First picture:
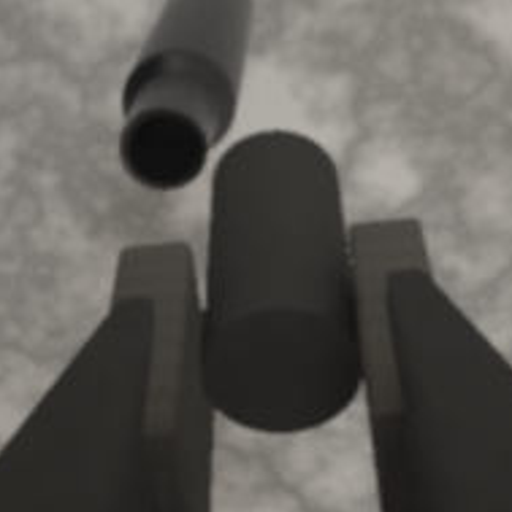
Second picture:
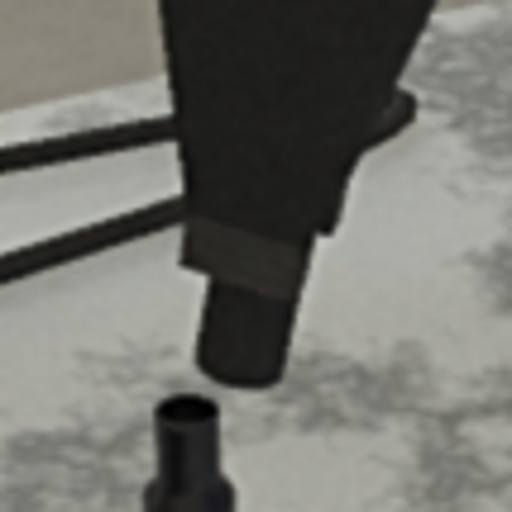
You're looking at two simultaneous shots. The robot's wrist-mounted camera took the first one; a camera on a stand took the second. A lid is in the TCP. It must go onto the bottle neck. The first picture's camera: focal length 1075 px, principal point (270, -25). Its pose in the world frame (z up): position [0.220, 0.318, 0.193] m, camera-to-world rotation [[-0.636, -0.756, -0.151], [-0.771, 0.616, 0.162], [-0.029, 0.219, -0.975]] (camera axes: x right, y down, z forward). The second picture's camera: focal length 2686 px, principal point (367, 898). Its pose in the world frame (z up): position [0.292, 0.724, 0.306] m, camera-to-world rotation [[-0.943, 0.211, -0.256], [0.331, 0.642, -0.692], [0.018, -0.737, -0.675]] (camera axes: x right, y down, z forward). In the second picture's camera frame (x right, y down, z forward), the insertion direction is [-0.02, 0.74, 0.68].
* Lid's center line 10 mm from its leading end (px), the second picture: (249, 313)
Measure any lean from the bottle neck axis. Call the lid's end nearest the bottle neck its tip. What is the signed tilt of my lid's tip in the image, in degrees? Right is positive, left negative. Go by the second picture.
-11°
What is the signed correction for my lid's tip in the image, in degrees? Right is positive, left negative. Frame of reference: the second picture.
11°
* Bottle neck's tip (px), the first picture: (163, 149)
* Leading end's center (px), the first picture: (275, 183)
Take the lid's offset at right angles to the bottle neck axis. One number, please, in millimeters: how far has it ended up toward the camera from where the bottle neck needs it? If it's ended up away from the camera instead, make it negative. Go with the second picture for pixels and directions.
-11.2 mm
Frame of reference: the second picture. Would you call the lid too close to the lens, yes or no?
No
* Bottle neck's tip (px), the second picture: (186, 410)
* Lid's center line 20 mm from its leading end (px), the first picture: (279, 292)
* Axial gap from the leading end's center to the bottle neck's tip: 1.5 mm
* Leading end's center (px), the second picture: (238, 365)
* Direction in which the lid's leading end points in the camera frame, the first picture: [-0.02, -0.39, 0.92]
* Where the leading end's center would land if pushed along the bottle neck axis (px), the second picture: (238, 373)
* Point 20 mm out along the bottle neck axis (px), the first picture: (138, 222)
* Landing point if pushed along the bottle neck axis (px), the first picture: (275, 177)
